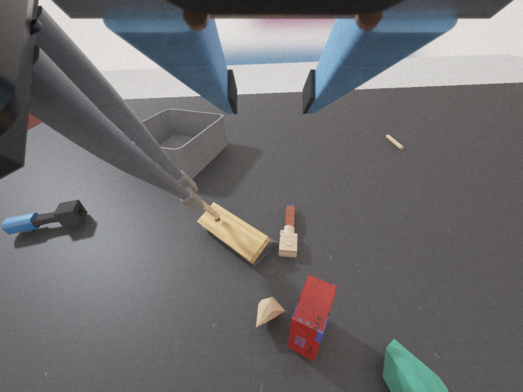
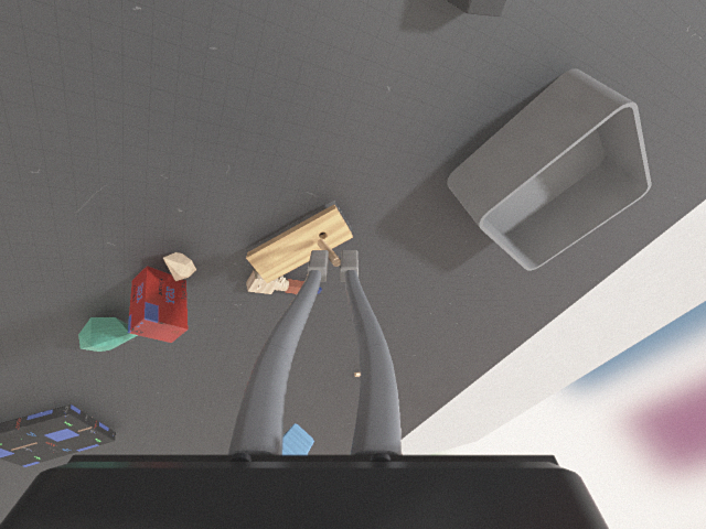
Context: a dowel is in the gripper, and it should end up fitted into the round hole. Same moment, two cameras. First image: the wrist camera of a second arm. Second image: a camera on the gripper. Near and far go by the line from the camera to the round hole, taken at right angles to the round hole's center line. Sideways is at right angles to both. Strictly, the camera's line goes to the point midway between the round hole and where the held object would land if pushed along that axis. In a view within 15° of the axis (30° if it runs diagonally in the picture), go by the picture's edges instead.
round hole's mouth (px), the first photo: [217, 219]
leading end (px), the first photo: [217, 216]
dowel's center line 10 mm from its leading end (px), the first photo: [210, 210]
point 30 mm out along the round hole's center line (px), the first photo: [201, 201]
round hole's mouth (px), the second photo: [322, 236]
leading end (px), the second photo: [320, 242]
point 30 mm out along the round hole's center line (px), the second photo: [326, 258]
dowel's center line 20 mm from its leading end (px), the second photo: [328, 251]
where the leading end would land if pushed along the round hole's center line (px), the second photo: [320, 239]
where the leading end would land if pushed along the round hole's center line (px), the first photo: [220, 219]
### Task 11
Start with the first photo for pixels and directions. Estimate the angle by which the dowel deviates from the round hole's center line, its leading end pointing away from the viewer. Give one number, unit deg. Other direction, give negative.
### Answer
-12
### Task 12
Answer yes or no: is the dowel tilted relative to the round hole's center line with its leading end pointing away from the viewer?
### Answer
no
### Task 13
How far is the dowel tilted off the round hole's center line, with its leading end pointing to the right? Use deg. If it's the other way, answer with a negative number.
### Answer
+7
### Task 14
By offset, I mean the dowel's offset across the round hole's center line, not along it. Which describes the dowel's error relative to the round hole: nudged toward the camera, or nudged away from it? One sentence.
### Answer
It's nudged toward the camera.
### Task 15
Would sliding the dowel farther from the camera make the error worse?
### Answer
No
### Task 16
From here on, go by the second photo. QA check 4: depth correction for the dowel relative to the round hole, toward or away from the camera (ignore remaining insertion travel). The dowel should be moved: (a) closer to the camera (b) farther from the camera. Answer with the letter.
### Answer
a
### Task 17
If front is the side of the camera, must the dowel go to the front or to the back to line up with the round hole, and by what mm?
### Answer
To the front, 2.1 mm.
